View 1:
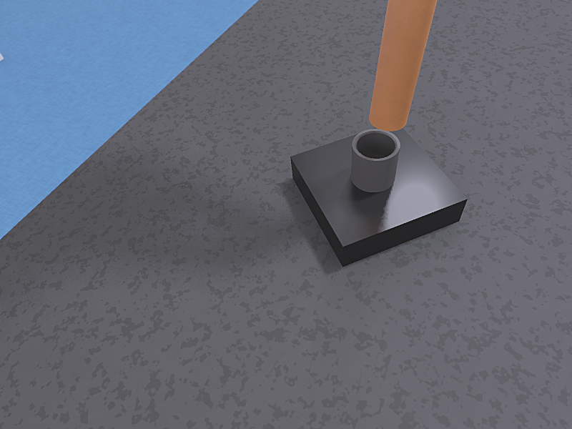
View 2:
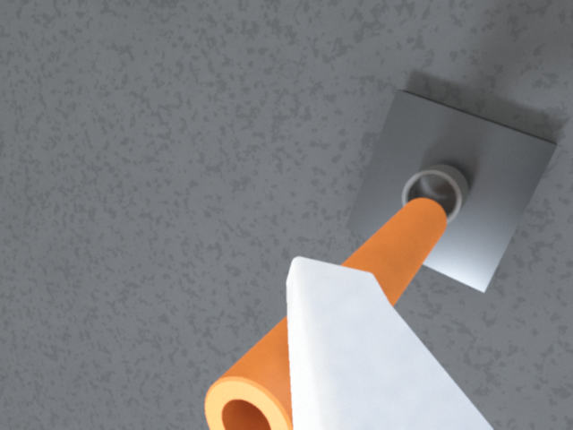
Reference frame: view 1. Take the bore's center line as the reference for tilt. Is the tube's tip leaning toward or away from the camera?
It's leaning toward the camera.
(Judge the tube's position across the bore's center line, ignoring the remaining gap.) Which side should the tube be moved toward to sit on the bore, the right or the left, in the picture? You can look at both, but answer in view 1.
left
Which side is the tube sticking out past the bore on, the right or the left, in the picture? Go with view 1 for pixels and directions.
right
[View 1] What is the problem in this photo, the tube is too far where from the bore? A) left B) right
B
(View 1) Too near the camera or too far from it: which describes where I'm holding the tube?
Too far from it.
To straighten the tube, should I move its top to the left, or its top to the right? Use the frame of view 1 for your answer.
Top to the left
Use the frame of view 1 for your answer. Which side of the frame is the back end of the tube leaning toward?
Right
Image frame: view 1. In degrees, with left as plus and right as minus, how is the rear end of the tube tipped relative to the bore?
-4°
